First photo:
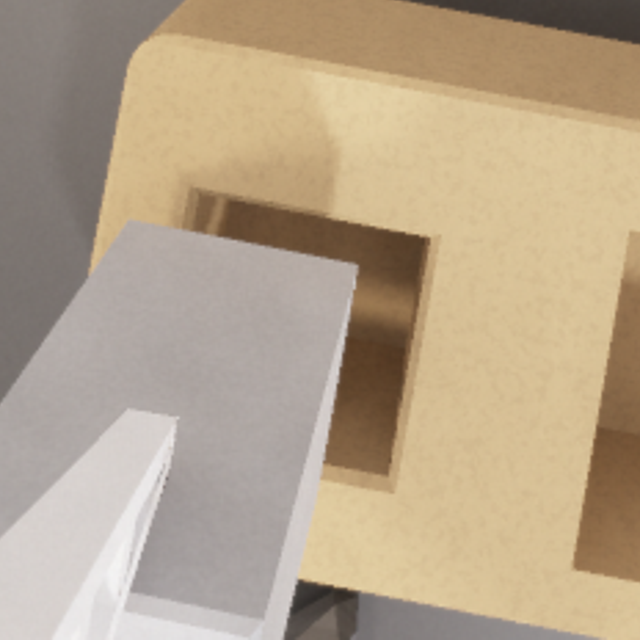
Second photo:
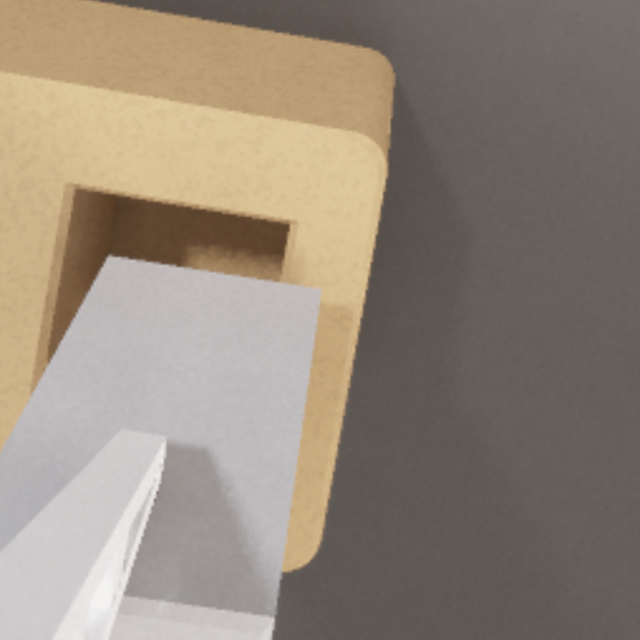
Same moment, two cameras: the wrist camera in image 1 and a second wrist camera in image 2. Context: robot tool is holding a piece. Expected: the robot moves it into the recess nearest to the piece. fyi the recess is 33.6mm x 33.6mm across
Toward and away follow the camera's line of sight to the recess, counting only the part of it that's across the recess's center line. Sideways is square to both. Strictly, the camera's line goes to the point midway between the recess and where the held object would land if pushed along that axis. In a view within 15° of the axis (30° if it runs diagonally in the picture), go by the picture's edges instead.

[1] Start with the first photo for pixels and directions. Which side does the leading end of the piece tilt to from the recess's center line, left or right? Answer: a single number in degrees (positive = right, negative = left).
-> 1

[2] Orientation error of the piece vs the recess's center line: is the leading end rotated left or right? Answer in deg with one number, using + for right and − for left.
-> 1

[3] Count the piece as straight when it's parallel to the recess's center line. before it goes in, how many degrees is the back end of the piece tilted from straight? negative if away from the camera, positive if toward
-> -2°

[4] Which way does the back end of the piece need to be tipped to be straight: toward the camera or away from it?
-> The back end needs to be tipped toward the camera.

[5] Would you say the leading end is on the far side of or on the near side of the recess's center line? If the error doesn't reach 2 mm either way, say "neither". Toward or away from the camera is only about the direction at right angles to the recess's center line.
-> neither

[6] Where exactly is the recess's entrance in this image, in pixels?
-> [291, 339]

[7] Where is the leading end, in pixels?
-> [224, 353]

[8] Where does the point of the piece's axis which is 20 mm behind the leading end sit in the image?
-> [179, 459]

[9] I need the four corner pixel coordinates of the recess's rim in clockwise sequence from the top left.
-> [196, 197], [430, 241], [387, 483], [152, 437]

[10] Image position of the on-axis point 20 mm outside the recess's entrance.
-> [262, 431]

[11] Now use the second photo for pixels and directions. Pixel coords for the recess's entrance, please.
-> [162, 315]

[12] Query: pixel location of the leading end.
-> [197, 374]

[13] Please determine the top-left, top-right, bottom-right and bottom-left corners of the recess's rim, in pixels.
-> [72, 191], [289, 228], [252, 438], [36, 402]

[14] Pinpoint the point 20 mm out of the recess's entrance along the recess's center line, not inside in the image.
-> [125, 404]

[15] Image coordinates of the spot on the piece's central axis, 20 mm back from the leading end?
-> [167, 472]

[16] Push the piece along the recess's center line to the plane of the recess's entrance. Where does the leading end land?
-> [211, 335]

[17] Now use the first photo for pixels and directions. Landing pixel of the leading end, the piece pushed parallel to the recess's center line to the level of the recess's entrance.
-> [239, 316]

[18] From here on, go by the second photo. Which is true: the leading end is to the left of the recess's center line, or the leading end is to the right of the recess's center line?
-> Right

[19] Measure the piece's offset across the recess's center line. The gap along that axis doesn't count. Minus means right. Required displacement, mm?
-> 8.0 mm

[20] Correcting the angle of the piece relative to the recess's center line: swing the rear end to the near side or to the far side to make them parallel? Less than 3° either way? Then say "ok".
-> ok

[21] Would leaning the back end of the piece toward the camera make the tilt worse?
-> Yes
